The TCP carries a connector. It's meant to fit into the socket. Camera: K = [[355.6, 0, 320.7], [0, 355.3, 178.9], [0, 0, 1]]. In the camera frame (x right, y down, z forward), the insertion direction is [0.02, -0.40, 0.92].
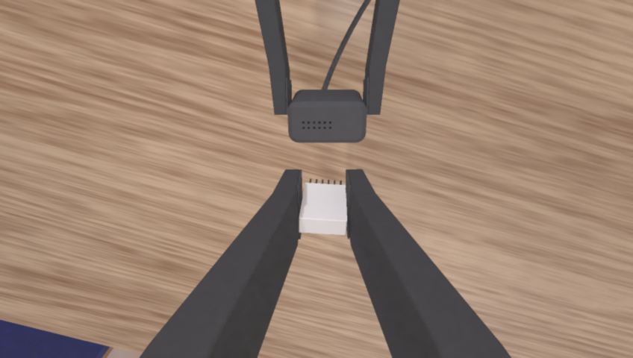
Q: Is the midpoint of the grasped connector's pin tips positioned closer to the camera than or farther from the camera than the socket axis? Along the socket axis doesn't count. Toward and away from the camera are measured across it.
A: Farther
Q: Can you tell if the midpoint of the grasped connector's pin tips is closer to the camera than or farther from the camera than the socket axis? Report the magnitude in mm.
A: Farther, 17.4 mm
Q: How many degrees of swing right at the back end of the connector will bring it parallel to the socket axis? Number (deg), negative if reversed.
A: +1
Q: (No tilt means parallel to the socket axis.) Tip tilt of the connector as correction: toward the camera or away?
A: As correction, the tip should be tilted 3° away from the camera.
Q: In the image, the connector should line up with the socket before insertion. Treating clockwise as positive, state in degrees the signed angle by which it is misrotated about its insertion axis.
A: +3°
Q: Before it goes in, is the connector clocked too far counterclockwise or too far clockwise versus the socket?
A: clockwise
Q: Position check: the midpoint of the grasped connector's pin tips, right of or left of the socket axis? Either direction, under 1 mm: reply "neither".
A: Right
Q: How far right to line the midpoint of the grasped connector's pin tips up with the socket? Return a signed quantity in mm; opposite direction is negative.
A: -5.6
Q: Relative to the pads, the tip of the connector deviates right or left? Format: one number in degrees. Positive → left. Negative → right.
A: -2
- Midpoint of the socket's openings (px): (316, 125)
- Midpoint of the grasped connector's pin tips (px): (325, 183)
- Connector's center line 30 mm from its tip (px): (322, 222)
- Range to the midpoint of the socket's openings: 17.1 cm
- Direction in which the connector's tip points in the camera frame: [0.04, -0.45, 0.89]
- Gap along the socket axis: 27.4 mm
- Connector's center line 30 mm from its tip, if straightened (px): (324, 218)
